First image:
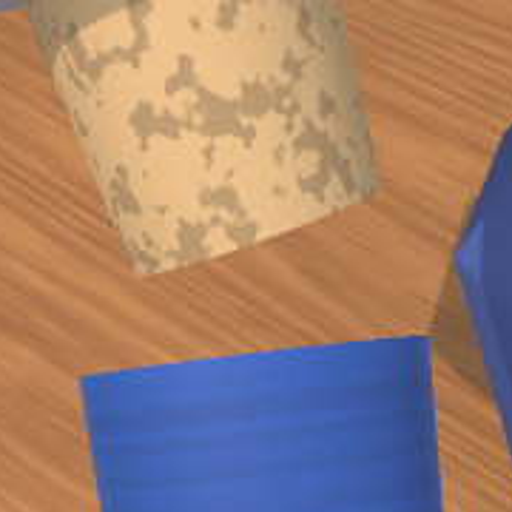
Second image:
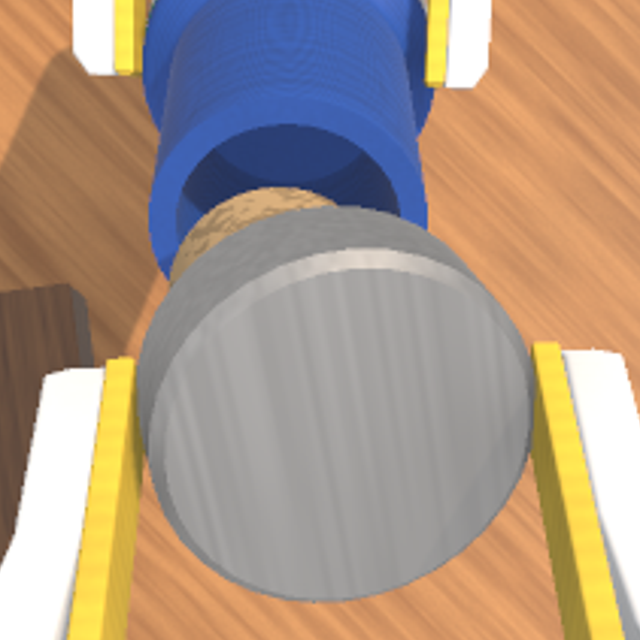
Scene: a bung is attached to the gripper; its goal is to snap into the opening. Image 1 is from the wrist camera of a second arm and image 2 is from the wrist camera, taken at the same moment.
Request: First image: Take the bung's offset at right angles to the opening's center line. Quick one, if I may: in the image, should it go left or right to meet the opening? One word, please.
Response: left
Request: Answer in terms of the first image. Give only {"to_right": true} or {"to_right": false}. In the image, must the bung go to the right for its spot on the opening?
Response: {"to_right": false}
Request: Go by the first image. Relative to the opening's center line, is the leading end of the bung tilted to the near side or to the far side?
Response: far side
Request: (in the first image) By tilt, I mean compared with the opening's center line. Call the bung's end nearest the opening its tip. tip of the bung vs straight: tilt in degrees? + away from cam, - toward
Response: +10.2°
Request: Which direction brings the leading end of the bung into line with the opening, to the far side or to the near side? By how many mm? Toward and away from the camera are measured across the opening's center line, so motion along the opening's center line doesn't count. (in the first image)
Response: near side, 1.3 mm
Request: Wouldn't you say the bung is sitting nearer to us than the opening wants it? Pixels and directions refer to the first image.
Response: No
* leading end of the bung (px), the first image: [256, 230]
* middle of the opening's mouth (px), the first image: [254, 357]
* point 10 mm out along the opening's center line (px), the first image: [236, 212]
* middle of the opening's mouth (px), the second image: [288, 228]
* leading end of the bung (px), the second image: [274, 290]
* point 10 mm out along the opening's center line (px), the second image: [288, 285]
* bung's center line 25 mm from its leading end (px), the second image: [336, 414]
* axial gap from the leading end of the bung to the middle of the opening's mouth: 8.8 mm
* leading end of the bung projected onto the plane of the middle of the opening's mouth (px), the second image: [275, 240]
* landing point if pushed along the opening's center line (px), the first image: [271, 355]
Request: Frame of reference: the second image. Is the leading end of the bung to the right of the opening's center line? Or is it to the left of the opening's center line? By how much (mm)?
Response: left, 1.3 mm
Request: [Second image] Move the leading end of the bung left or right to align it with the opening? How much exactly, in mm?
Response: right, 1.3 mm
